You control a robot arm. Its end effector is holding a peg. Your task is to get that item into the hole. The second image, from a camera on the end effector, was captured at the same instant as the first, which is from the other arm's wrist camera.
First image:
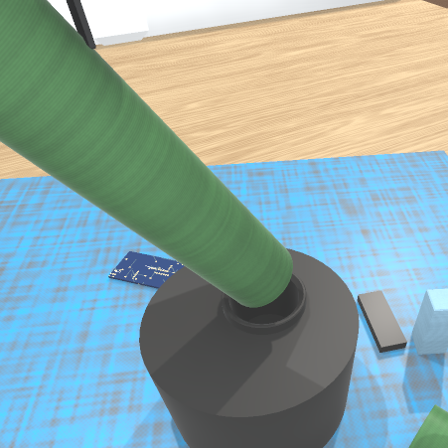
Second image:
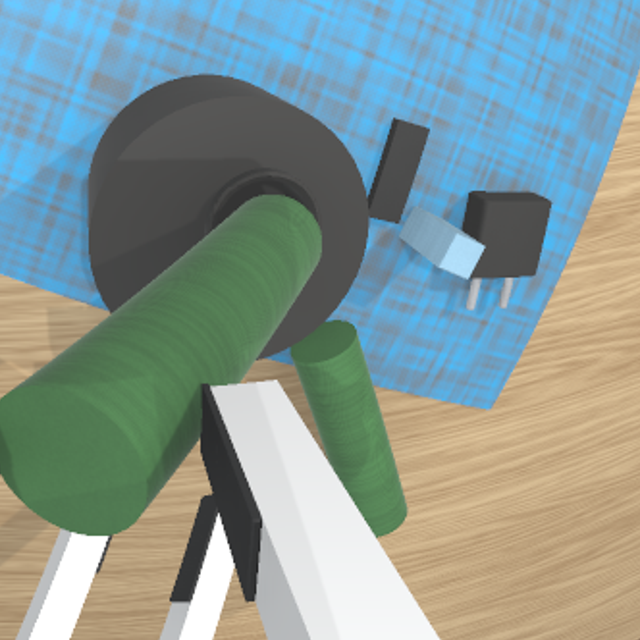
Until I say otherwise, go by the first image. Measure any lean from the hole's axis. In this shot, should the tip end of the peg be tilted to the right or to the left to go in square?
It should be tilted to the left.

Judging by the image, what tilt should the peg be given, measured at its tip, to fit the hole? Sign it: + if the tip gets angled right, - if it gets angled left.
-28°

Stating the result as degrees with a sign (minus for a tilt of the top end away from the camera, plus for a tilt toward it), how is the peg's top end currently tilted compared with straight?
+12°
